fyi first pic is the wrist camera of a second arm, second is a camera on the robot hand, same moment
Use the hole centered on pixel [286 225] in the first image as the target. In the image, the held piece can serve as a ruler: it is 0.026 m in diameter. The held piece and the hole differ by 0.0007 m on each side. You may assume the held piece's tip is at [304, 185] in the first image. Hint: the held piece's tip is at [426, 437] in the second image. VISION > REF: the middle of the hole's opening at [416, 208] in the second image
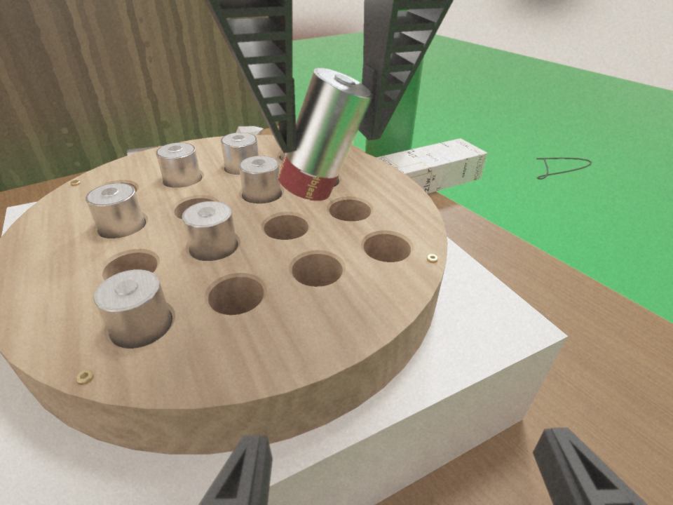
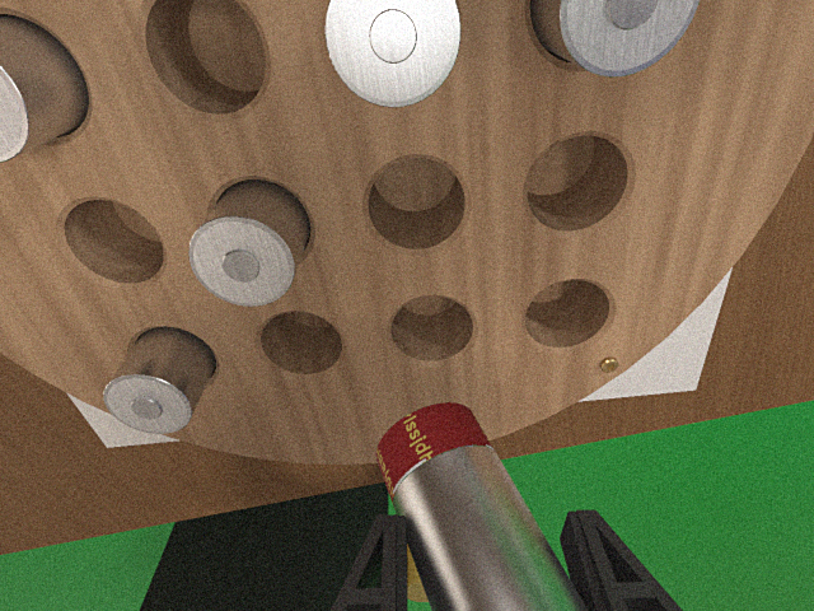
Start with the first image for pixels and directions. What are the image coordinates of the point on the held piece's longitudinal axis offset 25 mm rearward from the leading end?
[322, 137]

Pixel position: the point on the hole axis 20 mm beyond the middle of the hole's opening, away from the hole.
[284, 196]

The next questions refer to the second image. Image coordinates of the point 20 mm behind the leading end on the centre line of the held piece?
[461, 512]

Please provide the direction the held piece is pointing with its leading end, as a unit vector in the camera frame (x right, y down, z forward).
[-0.35, -0.61, 0.71]

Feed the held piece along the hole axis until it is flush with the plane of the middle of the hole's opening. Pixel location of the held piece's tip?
[419, 321]

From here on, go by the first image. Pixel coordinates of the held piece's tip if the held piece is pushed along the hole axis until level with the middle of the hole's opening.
[306, 263]

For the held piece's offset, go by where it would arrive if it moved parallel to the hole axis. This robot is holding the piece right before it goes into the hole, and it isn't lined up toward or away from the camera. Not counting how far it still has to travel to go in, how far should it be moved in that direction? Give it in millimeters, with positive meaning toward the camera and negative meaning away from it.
-37.8 mm

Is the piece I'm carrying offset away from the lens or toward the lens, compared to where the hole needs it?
It's offset toward the lens.

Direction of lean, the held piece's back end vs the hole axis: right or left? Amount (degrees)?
21 degrees right

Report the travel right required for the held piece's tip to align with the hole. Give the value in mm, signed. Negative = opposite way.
-10.6

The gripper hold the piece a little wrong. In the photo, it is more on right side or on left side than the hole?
Right side
